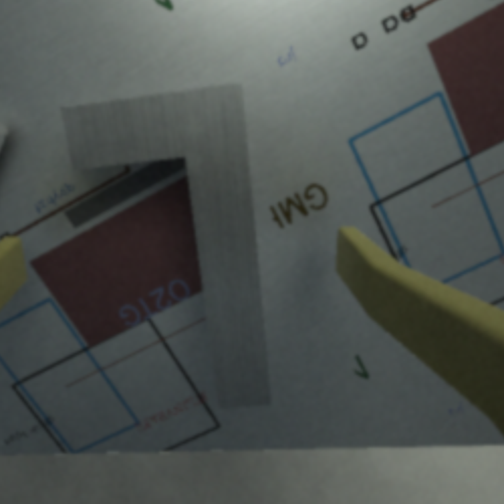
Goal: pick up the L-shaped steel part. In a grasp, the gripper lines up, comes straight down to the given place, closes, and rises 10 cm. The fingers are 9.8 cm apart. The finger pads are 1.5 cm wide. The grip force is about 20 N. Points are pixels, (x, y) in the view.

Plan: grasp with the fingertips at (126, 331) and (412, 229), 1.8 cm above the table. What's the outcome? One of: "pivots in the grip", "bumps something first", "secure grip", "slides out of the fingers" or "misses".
secure grip
